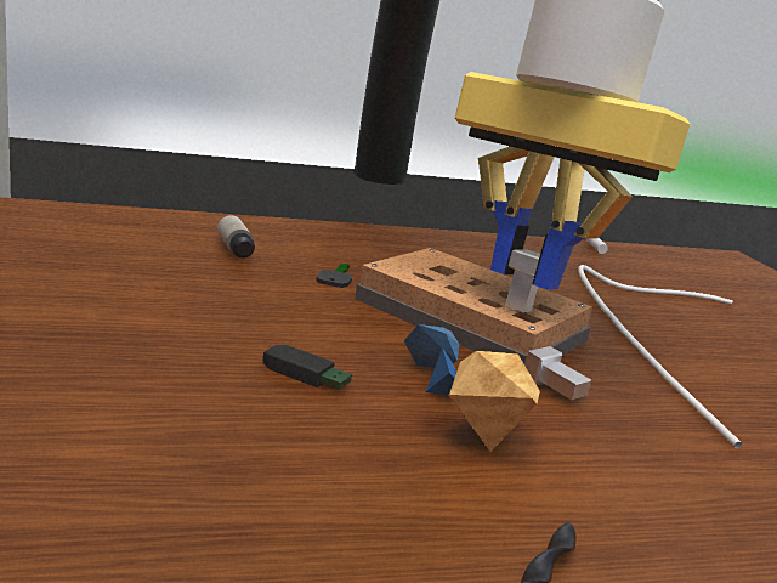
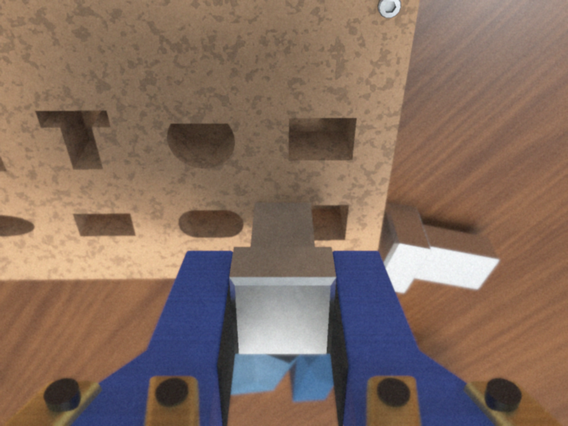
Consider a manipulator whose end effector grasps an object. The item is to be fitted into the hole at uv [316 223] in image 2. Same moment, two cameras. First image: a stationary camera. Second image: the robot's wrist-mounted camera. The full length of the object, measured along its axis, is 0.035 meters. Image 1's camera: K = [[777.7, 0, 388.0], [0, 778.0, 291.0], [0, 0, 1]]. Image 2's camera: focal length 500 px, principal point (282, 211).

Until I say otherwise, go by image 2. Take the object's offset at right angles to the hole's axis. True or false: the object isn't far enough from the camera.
True

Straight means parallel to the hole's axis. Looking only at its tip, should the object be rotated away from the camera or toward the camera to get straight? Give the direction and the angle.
Toward the camera, 9°

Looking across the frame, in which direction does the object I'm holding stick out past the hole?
To the left.
